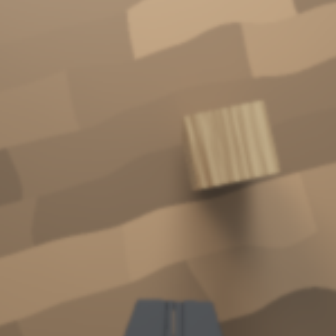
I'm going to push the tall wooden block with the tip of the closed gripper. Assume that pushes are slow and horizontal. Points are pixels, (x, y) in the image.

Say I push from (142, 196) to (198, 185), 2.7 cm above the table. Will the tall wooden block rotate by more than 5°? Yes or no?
Yes
